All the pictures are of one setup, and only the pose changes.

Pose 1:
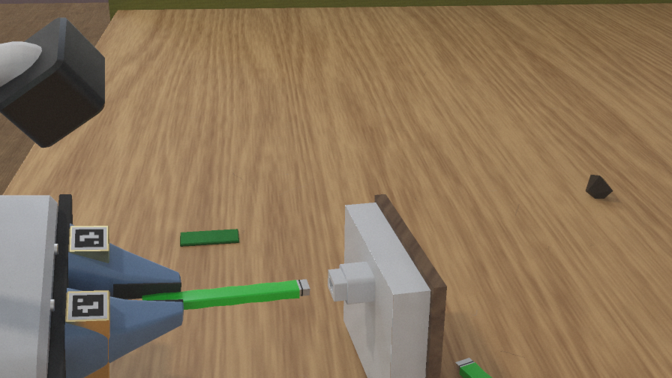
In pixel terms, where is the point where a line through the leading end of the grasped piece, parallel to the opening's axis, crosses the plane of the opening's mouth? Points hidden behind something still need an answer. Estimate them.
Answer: x=331, y=285
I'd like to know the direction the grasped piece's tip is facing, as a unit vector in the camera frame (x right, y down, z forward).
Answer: [0.98, -0.08, 0.21]

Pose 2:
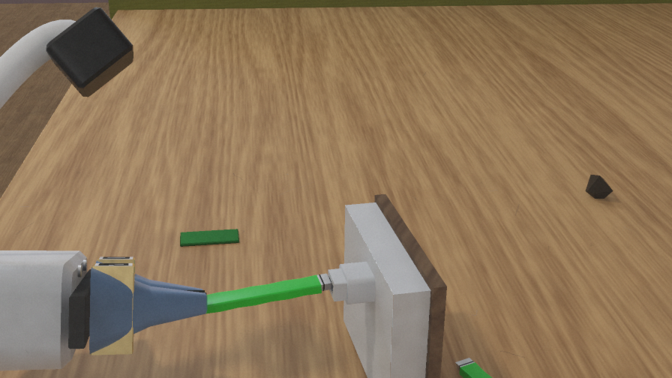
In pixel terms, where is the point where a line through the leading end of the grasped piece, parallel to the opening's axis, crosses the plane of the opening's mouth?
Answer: x=330, y=282
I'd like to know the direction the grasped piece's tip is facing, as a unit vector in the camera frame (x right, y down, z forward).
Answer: [0.97, -0.15, 0.21]

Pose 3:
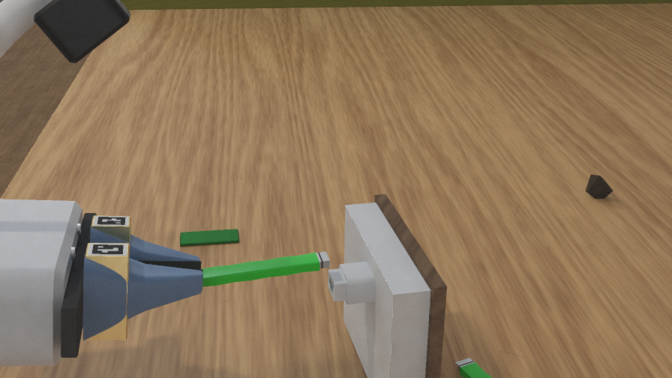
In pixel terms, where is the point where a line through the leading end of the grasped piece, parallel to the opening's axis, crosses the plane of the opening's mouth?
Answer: x=330, y=259
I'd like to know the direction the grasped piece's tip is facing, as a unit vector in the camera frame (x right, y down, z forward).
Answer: [0.98, -0.13, 0.18]

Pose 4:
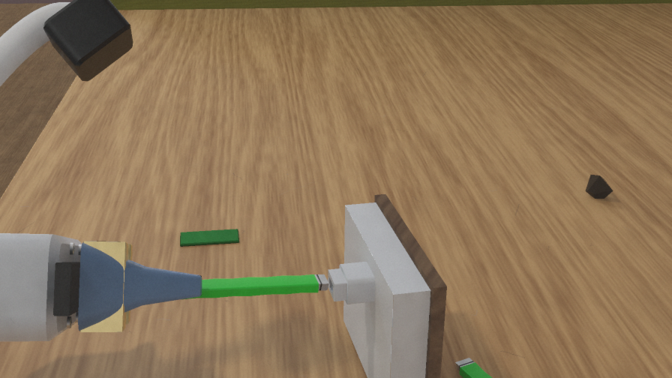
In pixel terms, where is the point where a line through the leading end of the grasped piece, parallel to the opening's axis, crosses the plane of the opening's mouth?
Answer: x=331, y=282
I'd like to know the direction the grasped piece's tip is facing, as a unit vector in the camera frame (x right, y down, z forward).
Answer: [0.96, -0.02, 0.28]

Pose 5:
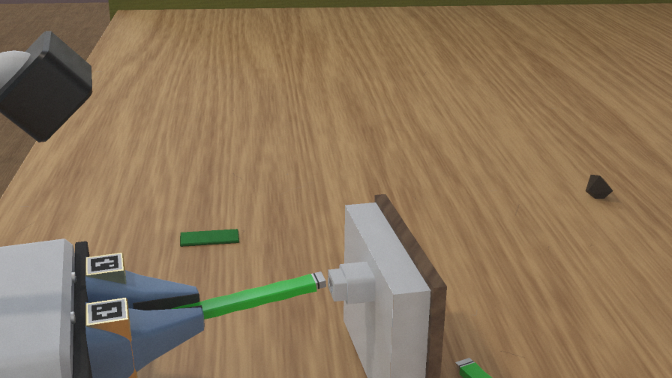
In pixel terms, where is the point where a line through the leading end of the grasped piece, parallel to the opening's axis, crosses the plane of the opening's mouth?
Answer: x=329, y=279
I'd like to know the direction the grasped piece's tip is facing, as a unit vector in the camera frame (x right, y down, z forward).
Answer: [0.96, -0.22, 0.19]

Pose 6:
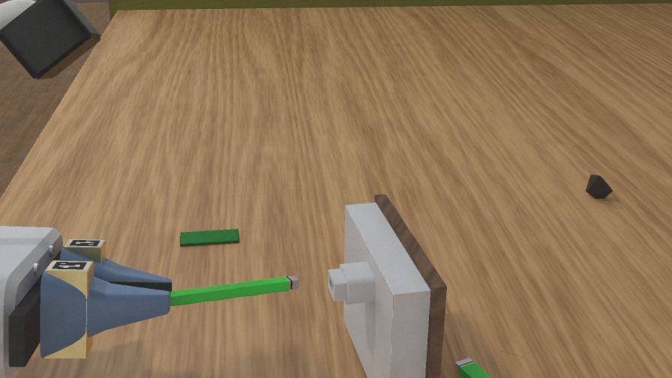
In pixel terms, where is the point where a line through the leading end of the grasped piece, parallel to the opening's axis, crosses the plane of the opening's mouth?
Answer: x=329, y=278
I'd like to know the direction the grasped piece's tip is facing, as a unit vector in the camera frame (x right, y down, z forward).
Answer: [0.95, -0.09, 0.31]

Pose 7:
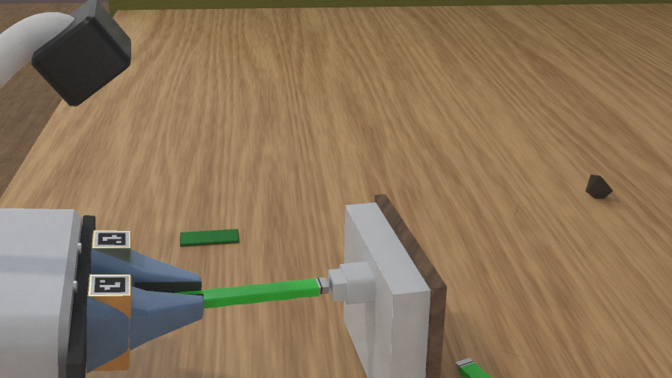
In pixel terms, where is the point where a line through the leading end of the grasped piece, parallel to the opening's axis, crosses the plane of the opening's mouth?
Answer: x=331, y=285
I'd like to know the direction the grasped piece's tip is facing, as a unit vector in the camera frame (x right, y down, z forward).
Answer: [0.98, -0.08, 0.20]

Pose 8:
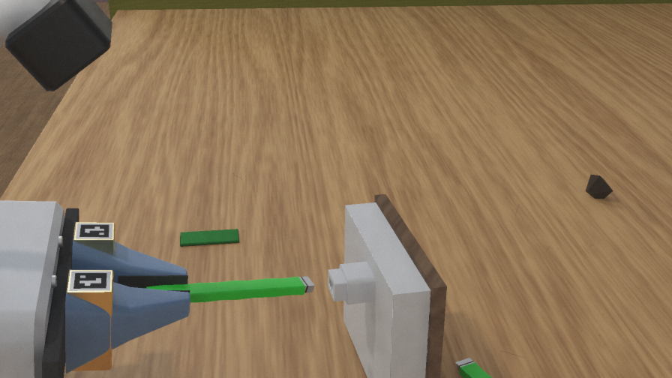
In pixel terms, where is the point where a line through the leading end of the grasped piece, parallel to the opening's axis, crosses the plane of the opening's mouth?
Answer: x=331, y=282
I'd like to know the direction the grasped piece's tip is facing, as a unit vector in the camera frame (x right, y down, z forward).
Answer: [0.91, -0.02, 0.41]
